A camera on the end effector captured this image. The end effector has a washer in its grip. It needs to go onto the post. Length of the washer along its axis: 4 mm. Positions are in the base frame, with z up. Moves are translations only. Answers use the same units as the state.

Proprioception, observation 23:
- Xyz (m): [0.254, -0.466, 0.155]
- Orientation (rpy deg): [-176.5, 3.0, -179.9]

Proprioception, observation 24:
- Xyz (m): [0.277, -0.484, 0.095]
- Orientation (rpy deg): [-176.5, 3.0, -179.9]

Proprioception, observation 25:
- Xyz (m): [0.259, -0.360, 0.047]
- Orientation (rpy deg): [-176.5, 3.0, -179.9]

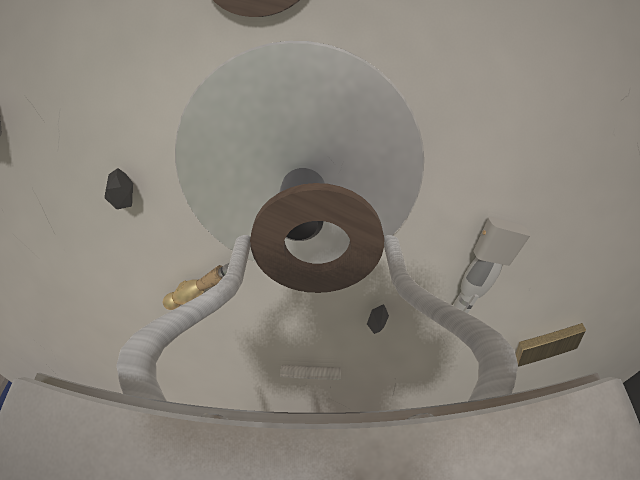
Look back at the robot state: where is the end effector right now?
[0.259, -0.360, 0.047]
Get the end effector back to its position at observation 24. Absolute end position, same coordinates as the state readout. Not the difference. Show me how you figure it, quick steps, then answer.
Now at [0.259, -0.360, 0.047]
Move by [0.018, -0.124, 0.048]
x: 0.259 + 0.018 = 0.277
y: -0.360 - 0.124 = -0.484
z: 0.047 + 0.048 = 0.095
Final answer: [0.277, -0.484, 0.095]
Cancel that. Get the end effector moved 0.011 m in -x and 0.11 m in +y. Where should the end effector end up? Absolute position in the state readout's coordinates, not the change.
[0.248, -0.250, 0.047]
